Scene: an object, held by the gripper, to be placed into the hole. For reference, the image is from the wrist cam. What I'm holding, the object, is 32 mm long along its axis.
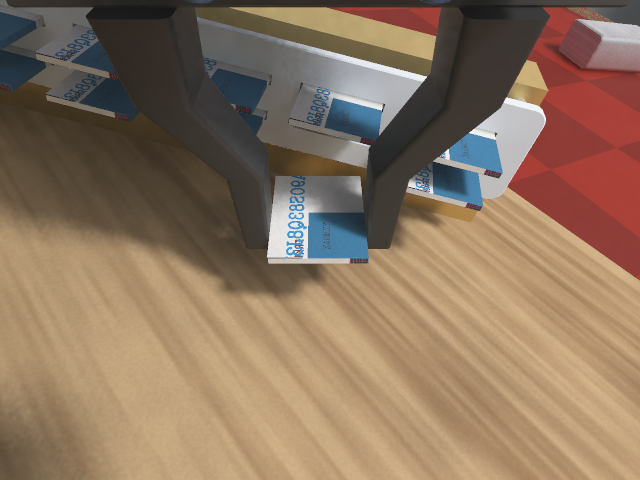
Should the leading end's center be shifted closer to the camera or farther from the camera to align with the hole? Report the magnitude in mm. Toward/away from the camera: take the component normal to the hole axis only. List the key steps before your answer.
Leading end at [317, 178], hole at [333, 132]
Gap along the axis ≈ 18.9 mm
Pushed straight in, it lands at [327, 143]
Its miss has a component of 11.6 px farther from the camera
Scale that way ≈ 2.77 px/mm
Offset = 11.6 / 2.77 = 4.2 mm
Answer: closer, 4.2 mm
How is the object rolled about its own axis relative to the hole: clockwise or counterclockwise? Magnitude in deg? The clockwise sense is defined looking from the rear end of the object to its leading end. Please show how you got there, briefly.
Across its leading end, its midline runs from [276, 178] to [359, 178]
Matched to the hole, that would run from [276, 172] to [358, 184]
So it's rolled about 11° counterclockwise
Answer: counterclockwise, 11 degrees
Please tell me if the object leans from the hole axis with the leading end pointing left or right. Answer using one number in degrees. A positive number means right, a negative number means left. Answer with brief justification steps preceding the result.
Leading end at [317, 178]
30 mm back along its center line: [317, 254]
If it were straight, that would be at [297, 252]
The difference has a component of 20.0 px right
At about 4.17 px/mm, that's 20.0 / 4.17 = 4.8 mm
Its rear end leans asin(4.8 / 30) = 9° that way, so its leading end points left
Answer: -9
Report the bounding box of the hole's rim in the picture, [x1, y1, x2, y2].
[293, 117, 374, 147]
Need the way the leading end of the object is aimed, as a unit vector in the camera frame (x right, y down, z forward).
[0.00, -0.70, 0.71]
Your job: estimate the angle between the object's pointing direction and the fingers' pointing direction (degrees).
90 degrees
